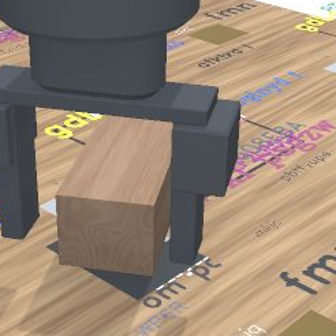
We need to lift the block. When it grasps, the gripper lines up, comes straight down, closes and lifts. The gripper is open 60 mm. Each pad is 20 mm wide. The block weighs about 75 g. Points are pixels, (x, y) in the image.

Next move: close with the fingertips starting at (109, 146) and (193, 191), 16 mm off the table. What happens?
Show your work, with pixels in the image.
Way in: a finger hits the block at (103, 114).
Answer: A finger hits the block on the way in.
